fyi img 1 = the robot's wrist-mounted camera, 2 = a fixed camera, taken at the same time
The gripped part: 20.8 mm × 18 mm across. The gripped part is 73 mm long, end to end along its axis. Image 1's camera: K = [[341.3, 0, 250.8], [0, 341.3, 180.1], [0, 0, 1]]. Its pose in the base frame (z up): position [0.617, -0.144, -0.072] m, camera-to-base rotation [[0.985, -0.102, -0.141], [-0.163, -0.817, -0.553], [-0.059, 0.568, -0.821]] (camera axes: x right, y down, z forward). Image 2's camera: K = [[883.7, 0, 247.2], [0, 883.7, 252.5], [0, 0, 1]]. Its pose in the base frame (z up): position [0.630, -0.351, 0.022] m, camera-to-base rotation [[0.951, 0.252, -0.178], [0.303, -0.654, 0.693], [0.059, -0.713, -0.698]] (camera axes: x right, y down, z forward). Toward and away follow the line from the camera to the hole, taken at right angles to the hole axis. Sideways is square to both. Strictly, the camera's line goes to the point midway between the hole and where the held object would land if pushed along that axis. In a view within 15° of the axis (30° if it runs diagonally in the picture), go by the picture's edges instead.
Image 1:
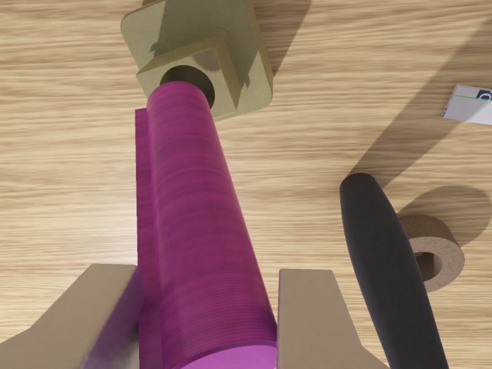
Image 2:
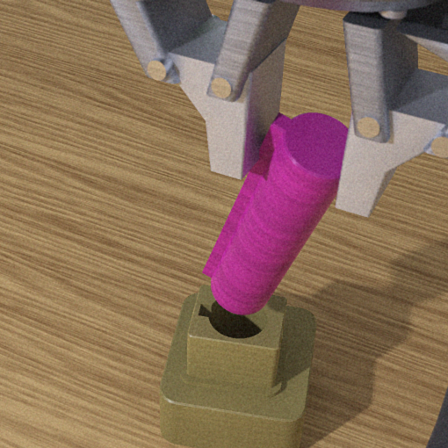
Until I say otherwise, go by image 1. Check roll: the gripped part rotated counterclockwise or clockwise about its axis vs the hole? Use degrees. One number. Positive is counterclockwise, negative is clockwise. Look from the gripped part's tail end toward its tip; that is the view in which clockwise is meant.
-15
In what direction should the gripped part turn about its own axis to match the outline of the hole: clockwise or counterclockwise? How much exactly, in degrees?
15° counterclockwise
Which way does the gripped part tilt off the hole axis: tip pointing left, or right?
Left
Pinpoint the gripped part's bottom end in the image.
(177, 108)
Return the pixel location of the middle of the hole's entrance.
(187, 93)
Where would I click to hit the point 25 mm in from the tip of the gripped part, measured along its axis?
(187, 162)
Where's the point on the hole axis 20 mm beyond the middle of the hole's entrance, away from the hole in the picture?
(171, 119)
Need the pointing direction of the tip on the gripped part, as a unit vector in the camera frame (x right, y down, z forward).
[-0.25, -0.67, 0.70]
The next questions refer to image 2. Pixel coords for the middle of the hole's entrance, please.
(238, 315)
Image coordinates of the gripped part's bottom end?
(240, 287)
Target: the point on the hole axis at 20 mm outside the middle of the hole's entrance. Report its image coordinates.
(242, 269)
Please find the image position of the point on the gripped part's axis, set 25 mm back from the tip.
(263, 246)
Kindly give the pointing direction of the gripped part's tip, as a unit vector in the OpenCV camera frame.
[-0.25, 0.47, 0.85]
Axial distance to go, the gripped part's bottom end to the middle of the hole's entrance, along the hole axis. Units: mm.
12.3 mm
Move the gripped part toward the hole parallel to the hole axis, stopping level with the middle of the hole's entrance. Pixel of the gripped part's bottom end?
(238, 315)
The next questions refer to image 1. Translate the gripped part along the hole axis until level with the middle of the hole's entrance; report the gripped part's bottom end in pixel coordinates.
(186, 93)
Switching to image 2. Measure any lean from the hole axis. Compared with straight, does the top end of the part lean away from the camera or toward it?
toward
